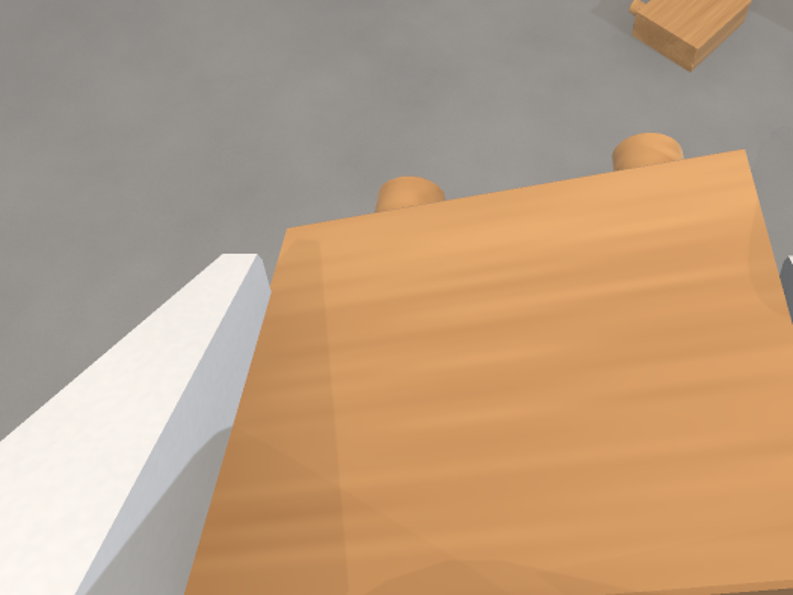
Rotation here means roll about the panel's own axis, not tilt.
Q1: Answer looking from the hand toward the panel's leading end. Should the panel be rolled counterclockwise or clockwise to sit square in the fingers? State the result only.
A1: Clockwise
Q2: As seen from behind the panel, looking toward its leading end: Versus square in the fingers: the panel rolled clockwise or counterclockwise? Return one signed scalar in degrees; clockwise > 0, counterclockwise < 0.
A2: -16
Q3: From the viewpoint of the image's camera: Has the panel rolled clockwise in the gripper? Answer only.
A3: No
